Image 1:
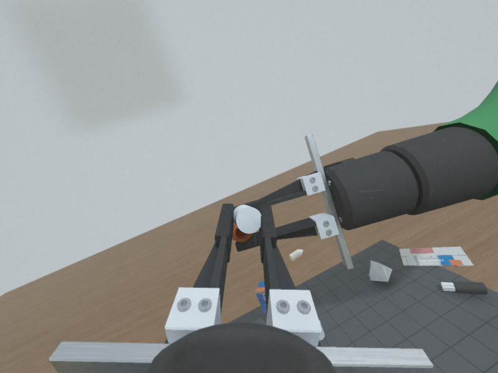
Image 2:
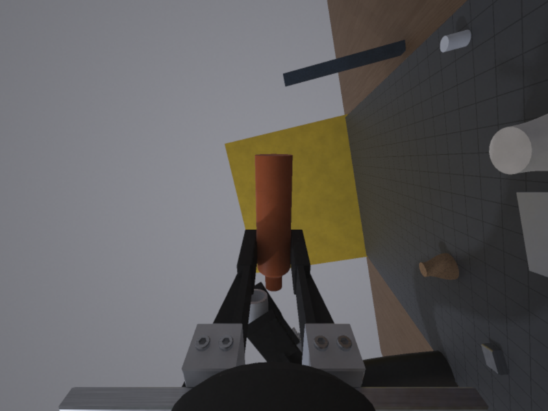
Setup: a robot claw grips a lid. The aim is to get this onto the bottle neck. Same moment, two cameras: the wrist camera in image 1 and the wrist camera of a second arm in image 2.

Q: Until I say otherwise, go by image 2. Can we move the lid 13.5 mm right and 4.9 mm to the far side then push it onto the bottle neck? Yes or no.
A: No. Tilt the lid's back end 6° to the far side, pivoting on its leading end. Then make that move, and push it straight on.
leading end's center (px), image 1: [243, 216]
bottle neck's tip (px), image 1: [241, 232]
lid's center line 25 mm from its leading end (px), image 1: [249, 220]
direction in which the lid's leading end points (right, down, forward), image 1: [-0.18, 0.03, 0.98]
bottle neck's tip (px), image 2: [273, 286]
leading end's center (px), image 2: [254, 295]
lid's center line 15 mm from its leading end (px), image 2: [255, 315]
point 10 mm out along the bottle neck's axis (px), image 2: [273, 298]
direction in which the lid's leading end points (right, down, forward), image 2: [-0.03, -0.98, -0.17]
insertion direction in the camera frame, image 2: [0.00, -0.96, -0.27]
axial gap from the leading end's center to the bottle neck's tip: 3.7 mm
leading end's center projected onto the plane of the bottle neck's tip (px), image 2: [254, 291]
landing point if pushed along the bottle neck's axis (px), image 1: [243, 215]

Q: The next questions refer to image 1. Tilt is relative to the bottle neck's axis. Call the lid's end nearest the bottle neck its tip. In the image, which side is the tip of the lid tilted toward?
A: Left

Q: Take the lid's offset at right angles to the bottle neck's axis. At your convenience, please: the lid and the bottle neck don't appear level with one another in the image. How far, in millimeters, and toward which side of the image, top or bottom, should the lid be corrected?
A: Toward the bottom, 14.3 mm
